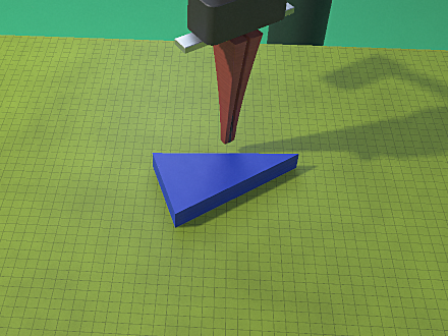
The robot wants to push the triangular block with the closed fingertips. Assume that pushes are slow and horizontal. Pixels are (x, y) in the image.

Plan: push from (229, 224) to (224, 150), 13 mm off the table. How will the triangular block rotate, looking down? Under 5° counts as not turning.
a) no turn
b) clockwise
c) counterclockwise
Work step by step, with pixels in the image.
In the image, it goes mostly up.
The center of mass is at (209, 179).
The push's line passes right of the center of mass.
Pushing up, right of the center of mass, turns it counterclockwise.
Answer: c
